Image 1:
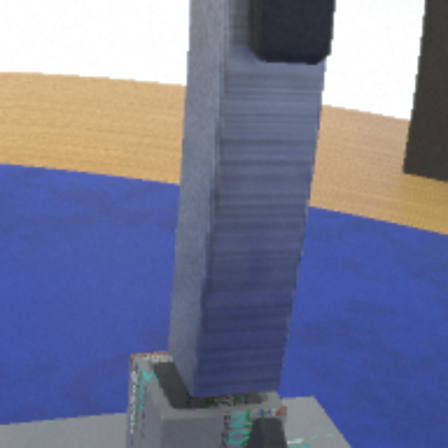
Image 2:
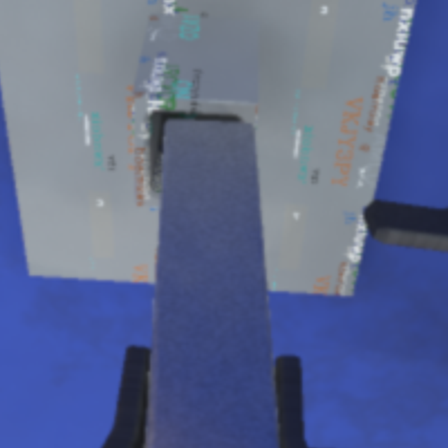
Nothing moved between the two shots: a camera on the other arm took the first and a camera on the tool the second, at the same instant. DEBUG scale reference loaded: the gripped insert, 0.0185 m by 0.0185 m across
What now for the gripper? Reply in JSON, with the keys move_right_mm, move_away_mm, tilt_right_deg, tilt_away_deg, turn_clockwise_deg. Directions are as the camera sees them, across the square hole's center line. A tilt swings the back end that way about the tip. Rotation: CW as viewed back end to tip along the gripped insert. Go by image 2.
{"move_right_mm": -3.2, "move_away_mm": 2.0, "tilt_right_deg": -3, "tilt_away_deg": 0, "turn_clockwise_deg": 0}
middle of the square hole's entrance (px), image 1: (206, 379)
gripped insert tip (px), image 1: (221, 371)
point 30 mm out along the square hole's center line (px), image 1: (219, 244)
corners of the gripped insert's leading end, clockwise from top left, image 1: (171, 353), (245, 347), (274, 391), (194, 398)
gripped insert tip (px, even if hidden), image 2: (208, 160)
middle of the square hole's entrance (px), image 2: (193, 158)
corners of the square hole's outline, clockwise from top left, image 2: (148, 112), (241, 118), (235, 200), (149, 194)
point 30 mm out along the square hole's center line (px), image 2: (184, 239)
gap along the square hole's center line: 3.6 mm
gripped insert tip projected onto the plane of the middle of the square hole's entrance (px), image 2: (209, 151)
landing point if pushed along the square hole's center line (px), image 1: (219, 386)

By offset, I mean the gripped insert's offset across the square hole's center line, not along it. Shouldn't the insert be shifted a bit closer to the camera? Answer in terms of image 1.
No
